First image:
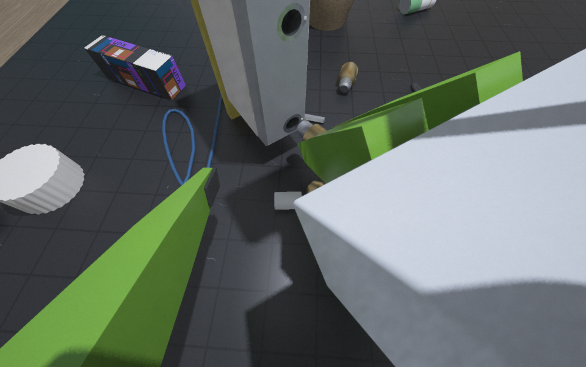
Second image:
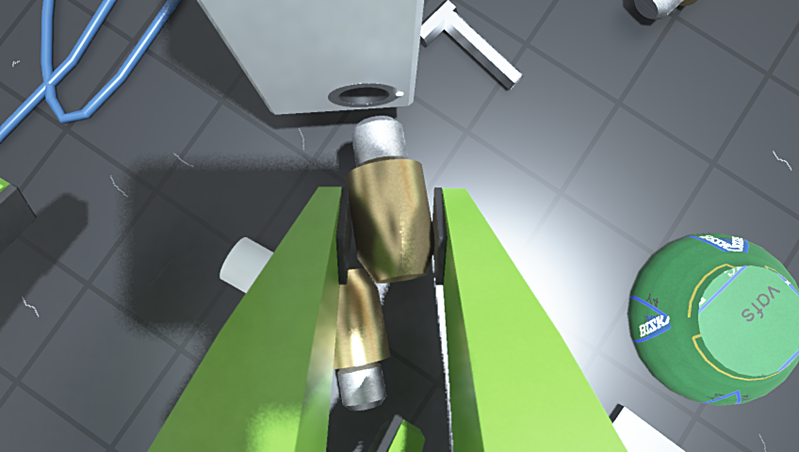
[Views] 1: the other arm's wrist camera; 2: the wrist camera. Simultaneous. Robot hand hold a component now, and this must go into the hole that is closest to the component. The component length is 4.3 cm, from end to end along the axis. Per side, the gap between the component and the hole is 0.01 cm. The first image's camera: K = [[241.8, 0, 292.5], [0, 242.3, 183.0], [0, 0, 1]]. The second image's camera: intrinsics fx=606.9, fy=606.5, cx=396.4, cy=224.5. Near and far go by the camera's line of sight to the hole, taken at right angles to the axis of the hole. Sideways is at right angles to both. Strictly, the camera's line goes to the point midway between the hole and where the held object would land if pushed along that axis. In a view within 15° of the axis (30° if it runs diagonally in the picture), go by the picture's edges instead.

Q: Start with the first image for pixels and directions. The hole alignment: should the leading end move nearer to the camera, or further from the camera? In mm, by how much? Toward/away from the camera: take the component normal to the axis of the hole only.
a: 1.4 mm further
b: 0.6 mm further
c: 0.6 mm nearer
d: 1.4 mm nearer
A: a

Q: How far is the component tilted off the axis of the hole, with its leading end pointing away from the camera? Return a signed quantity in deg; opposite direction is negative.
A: 1

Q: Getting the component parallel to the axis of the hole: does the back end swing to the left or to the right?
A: left
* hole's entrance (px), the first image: (292, 123)
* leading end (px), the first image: (301, 126)
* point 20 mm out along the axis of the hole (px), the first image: (305, 138)
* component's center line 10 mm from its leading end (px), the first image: (308, 132)
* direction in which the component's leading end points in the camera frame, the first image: [-0.63, -0.63, 0.45]
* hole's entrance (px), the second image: (364, 95)
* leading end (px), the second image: (375, 123)
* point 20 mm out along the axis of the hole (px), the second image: (368, 166)
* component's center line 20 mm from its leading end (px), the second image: (387, 193)
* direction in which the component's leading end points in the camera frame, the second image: [-0.16, -0.97, 0.19]
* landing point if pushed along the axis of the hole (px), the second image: (373, 91)
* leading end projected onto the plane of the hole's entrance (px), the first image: (295, 119)
